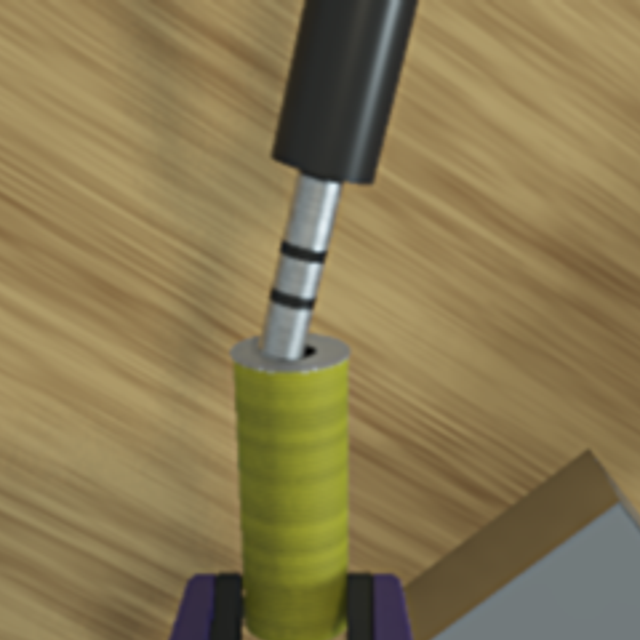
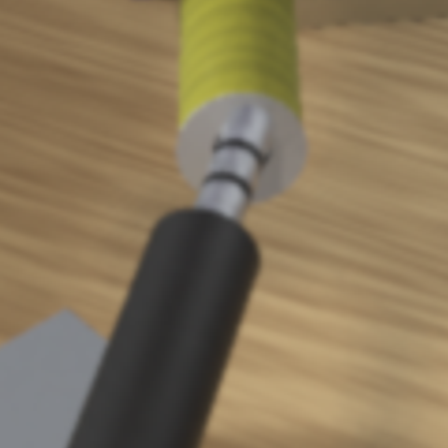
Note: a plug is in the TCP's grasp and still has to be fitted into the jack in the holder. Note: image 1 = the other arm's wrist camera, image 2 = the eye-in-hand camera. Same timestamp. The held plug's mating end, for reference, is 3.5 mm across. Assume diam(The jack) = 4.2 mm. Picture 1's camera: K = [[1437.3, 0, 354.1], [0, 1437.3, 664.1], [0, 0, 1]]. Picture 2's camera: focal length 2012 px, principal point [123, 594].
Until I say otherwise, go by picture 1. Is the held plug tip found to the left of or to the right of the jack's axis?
Left
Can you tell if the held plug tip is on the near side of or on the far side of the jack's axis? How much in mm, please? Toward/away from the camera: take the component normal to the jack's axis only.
2.7 mm to the near side
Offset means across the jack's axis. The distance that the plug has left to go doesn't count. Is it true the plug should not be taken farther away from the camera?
No
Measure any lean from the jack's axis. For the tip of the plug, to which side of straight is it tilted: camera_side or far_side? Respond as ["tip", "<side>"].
["tip", "camera_side"]
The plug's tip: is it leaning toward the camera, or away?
toward
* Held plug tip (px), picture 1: [278, 357]
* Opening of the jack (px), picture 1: [290, 351]
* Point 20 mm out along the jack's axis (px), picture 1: [283, 78]
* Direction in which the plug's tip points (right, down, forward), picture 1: [-0.25, 0.88, 0.41]
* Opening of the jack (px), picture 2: [241, 150]
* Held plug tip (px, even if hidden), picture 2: [252, 120]
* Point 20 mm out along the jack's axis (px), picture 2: [246, 325]
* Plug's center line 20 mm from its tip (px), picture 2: [182, 314]
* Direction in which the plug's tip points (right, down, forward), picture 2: [0.27, -0.77, 0.59]
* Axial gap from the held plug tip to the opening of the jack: 0.5 mm
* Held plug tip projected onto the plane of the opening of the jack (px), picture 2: [252, 116]
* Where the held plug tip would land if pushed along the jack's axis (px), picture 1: [278, 363]
